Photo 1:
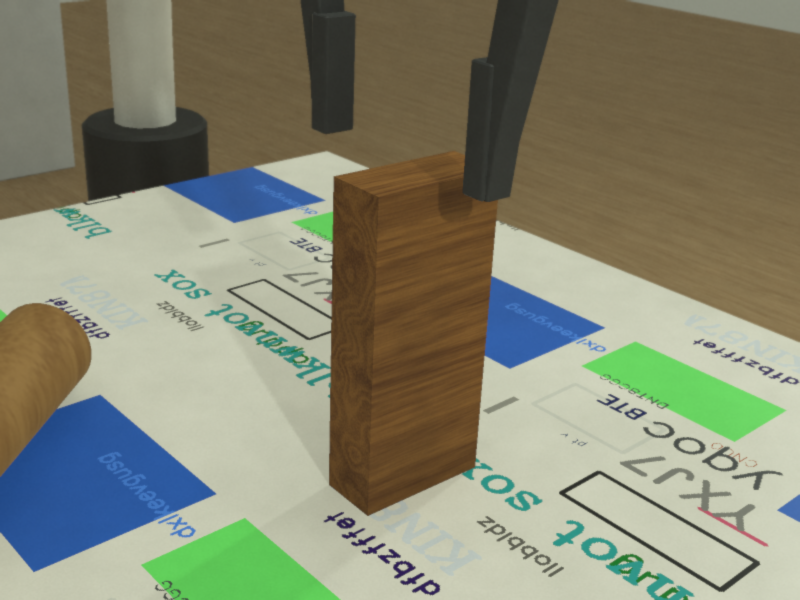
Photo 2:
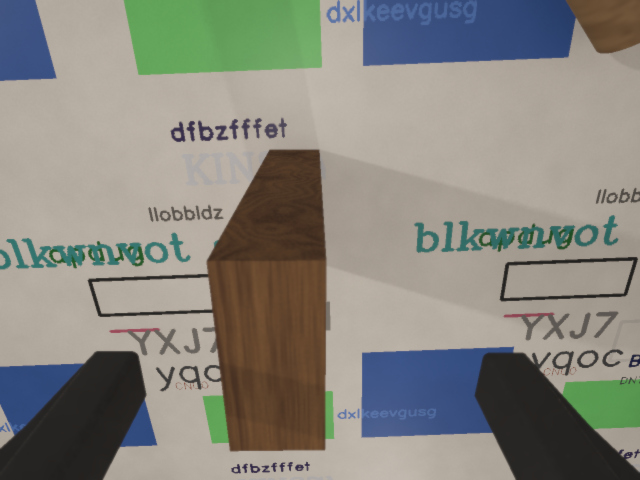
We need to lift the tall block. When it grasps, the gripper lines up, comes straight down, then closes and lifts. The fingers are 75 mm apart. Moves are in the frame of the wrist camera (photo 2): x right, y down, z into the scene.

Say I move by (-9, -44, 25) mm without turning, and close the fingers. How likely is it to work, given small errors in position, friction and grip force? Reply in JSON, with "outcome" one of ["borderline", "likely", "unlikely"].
{"outcome": "borderline"}
